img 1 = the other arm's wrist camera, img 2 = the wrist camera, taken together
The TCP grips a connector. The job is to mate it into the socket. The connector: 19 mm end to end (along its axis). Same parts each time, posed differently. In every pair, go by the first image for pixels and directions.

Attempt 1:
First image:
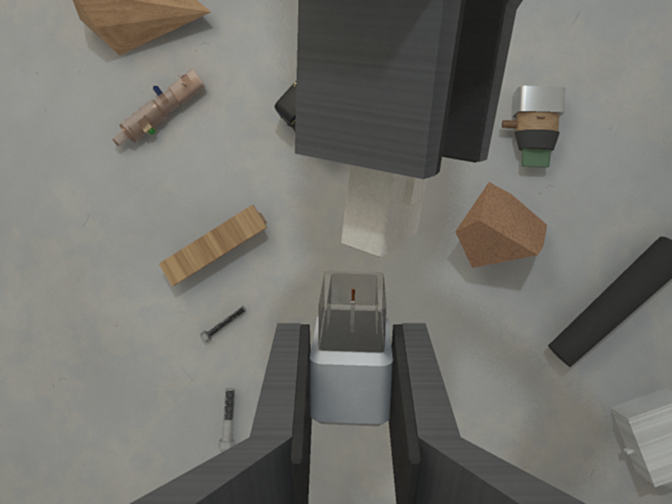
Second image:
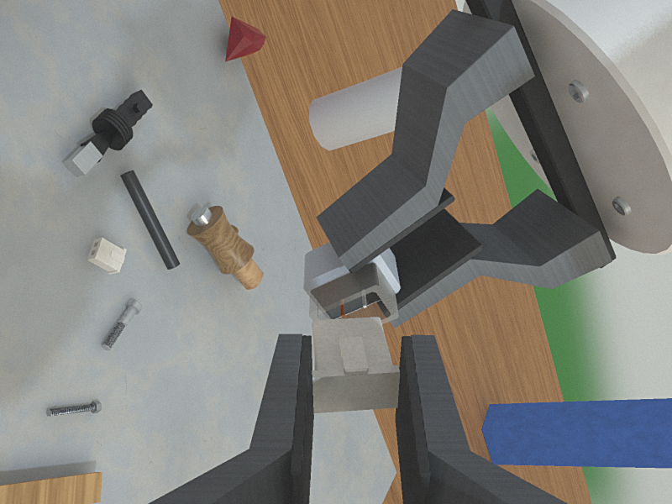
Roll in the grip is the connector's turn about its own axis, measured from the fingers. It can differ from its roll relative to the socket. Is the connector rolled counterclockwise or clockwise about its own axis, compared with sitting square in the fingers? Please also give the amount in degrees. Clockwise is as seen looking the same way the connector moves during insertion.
1 degree counterclockwise
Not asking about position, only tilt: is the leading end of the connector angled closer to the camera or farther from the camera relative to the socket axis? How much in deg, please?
7 degrees farther
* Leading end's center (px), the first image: (380, 238)
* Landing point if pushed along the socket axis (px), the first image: (378, 288)
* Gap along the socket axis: 10.0 mm

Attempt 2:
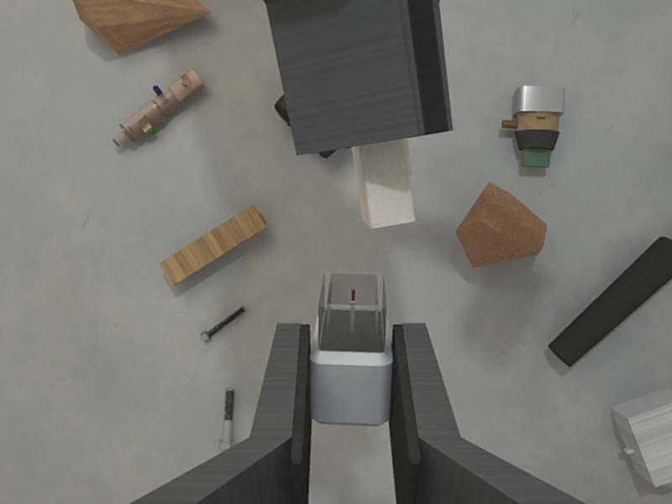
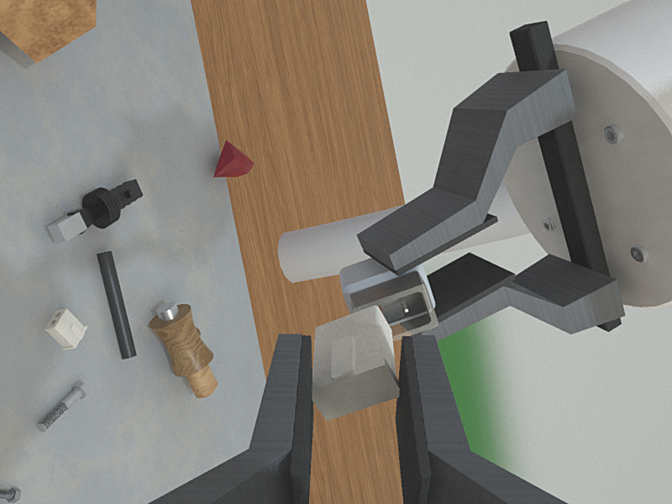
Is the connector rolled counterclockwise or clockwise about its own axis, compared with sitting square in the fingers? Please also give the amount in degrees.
26 degrees counterclockwise
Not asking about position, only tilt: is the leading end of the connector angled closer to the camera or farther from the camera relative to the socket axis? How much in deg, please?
8 degrees closer
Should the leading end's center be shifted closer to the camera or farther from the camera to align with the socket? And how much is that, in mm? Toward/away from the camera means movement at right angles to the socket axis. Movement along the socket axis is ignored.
9.7 mm closer
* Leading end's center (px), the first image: (387, 222)
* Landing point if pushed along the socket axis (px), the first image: (385, 271)
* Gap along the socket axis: 10.5 mm

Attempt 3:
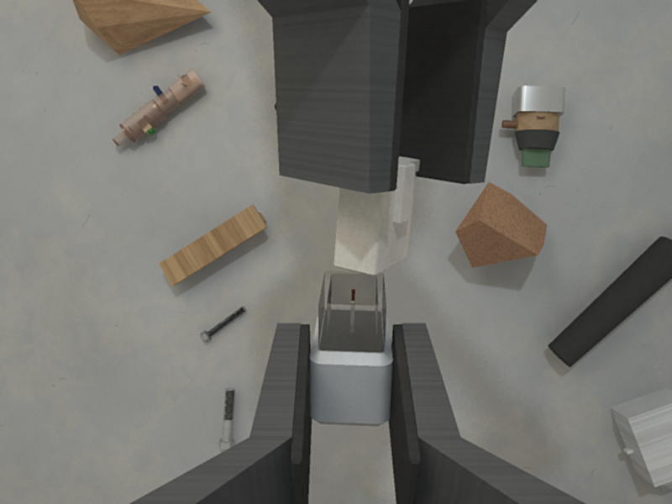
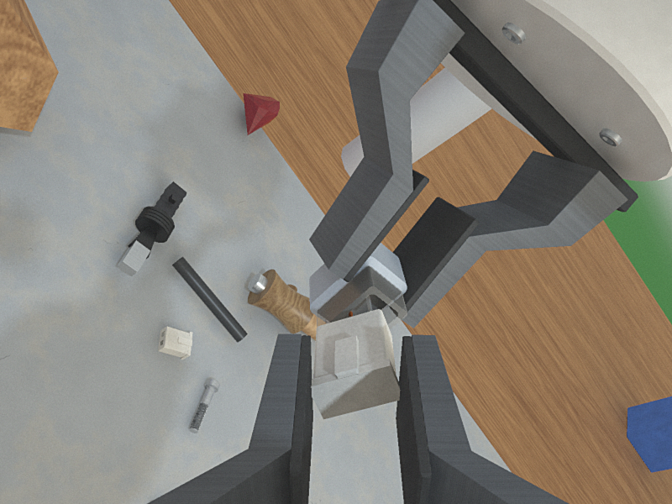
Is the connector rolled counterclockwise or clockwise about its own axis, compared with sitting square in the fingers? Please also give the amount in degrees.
20 degrees counterclockwise
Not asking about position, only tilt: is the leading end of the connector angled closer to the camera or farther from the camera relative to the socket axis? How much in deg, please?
2 degrees closer
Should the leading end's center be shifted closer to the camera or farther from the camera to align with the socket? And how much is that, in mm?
0.1 mm farther
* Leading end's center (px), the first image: (371, 261)
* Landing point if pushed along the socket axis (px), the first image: (370, 289)
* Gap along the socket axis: 5.4 mm

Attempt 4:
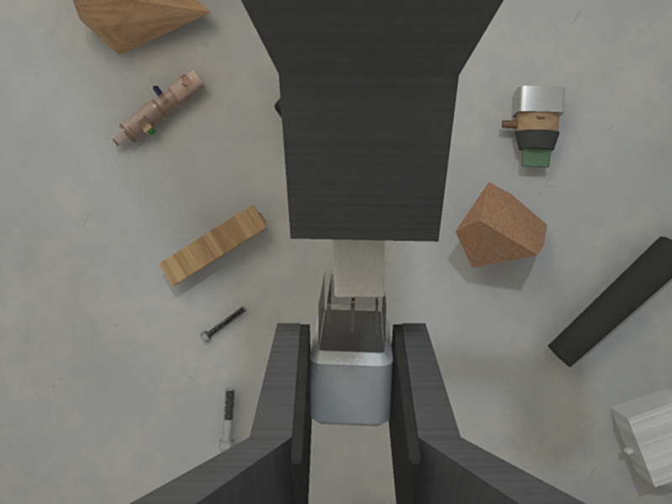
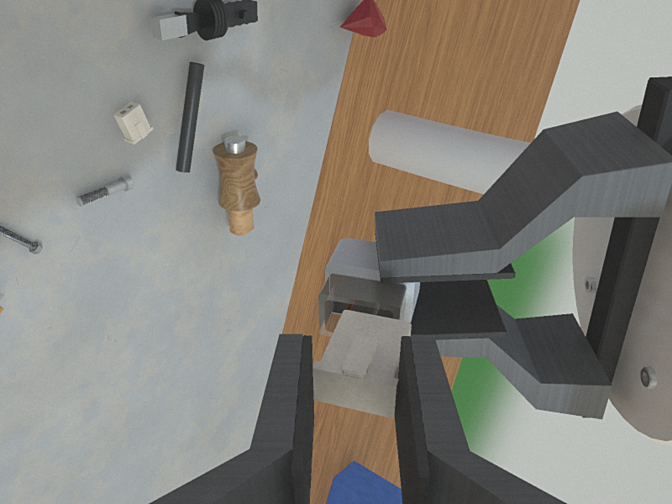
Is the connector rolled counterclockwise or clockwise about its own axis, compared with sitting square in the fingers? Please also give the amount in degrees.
1 degree counterclockwise
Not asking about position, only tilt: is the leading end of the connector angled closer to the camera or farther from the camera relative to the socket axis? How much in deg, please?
1 degree closer
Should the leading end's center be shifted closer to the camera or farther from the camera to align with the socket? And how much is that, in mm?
4.8 mm farther
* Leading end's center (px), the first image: (359, 282)
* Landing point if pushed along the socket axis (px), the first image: (359, 298)
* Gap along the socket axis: 3.0 mm

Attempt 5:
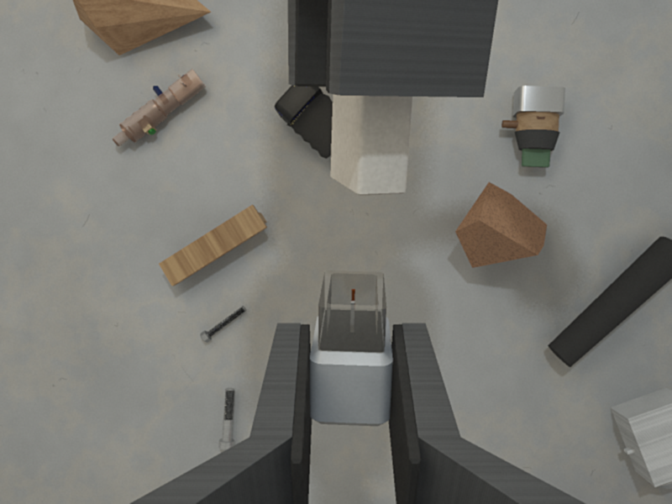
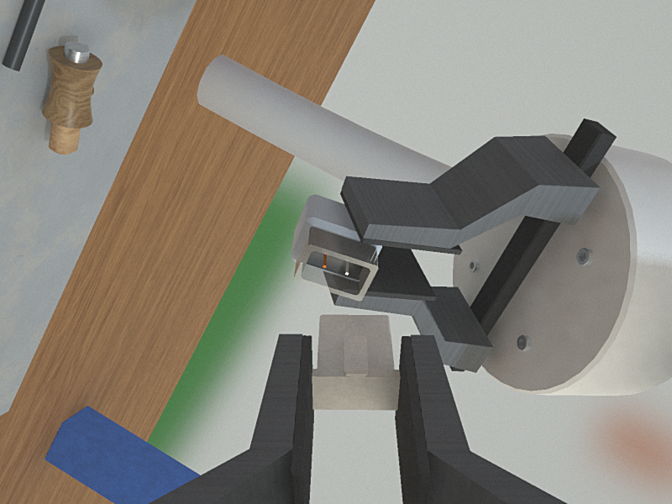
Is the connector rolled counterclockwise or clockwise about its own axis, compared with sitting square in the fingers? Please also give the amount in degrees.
0 degrees
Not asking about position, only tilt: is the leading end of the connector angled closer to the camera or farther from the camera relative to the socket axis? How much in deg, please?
0 degrees
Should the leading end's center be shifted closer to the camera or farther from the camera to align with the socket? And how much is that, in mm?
4.1 mm farther
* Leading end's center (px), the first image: (366, 185)
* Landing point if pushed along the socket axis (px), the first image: (362, 297)
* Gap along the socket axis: 20.7 mm

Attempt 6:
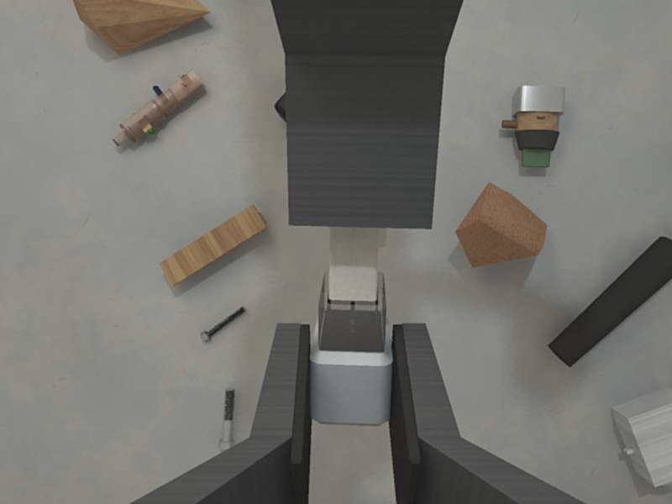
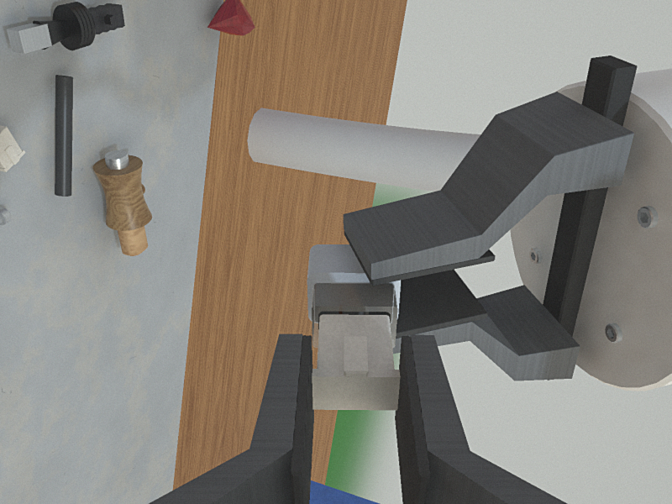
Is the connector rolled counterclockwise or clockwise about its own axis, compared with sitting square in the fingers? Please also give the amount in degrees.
0 degrees
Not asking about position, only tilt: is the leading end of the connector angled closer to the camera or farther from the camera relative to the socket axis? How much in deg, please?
0 degrees
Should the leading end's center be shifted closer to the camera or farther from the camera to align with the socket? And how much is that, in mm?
0.0 mm
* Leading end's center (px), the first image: (353, 286)
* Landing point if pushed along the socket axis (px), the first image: (353, 288)
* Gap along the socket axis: 0.4 mm
